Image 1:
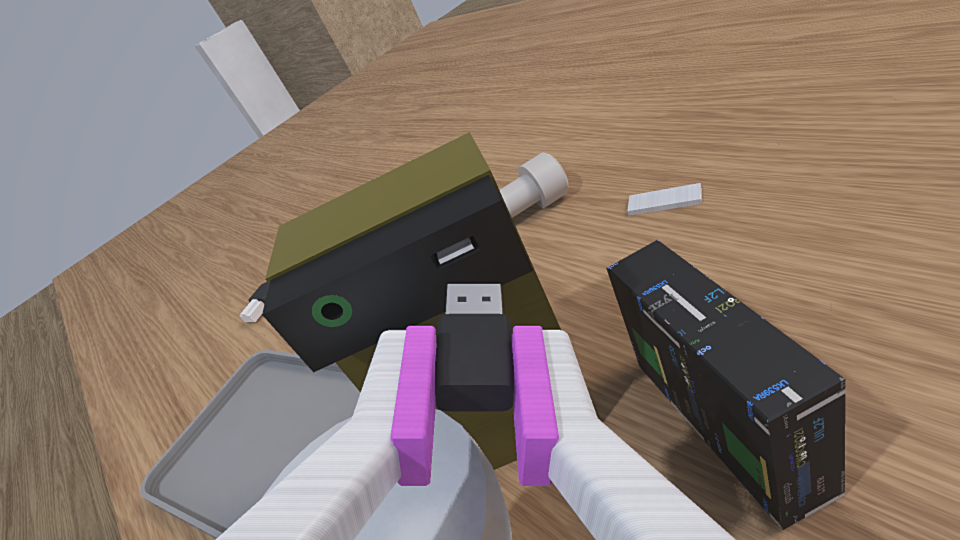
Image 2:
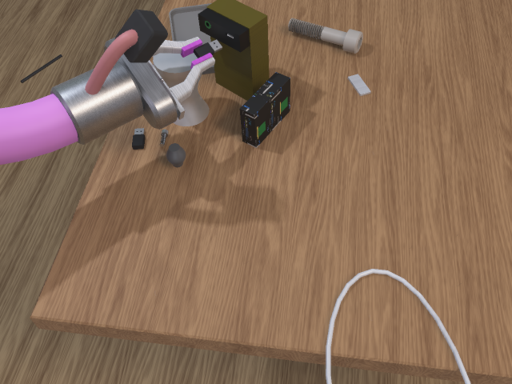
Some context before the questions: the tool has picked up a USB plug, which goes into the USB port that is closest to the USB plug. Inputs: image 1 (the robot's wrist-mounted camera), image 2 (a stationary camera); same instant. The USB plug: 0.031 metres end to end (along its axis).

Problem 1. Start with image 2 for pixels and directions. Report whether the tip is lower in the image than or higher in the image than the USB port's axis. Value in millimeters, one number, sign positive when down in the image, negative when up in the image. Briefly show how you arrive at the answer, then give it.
Tip at (219, 44), USB port at (229, 36)
Gap along the axis ≈ 18.9 mm
Pushed straight in, it lands at (230, 36)
Its miss has a component of 0.9 px down in the image
Scale that way ≈ 0.88 px/mm
Offset = 0.9 / 0.88 = 1.0 mm
So: +1.0

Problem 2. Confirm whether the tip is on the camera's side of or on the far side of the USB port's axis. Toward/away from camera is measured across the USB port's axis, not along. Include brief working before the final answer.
Image 2: tip at (219, 44), USB port at (229, 36)
Image 1: tip at (474, 291), USB port at (455, 253)
Let g be the gap along the axis, d the offset away from image 2's camera, and s the offset downward in image 2
s ≈ 1.1 mm
In image 2 it looks 14.9 mm out along the axis: 0.83 g + 0.56 d = 14.9
In image 1 it looks 1.6 mm across the axis (right is positive): -0.57 d + 0.82 s = 1.6
Solving: g = 18.8 mm, d = -1.2 mm
So: Camera's side

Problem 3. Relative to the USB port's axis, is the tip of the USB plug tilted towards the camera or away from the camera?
Towards

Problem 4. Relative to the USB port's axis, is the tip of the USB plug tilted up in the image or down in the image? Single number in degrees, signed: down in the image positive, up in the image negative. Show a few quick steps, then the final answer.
Tip at (219, 44)
30 mm back along its center line: (197, 54)
If it were straight, that would be at (201, 57)
The difference has a component of 4.0 px up in the image
At about 0.91 px/mm, that's 4.0 / 0.91 = 4.4 mm
Its back end leans asin(4.4 / 30) = 8° that way, so its tip points down in the image
So: +8

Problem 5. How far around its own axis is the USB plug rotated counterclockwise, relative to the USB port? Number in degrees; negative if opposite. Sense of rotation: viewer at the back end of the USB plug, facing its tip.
-23

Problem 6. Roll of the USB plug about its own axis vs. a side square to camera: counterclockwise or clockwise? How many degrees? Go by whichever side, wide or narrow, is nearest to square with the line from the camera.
Can't tell exactly from this view: probably between 7° counterclockwise and 48° counterclockwise. A closer look or another angle would help.
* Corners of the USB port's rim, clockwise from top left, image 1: (429, 256), (473, 235), (480, 250), (437, 270)
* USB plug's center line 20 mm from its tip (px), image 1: (474, 353)
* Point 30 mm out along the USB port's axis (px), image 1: (476, 324)
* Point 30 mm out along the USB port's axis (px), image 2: (211, 48)
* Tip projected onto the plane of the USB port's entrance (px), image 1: (460, 249)

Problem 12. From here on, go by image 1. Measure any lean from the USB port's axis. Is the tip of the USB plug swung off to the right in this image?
Yes.

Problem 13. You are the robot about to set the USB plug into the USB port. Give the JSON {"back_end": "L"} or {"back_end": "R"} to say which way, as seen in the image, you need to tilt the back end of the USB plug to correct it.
{"back_end": "R"}
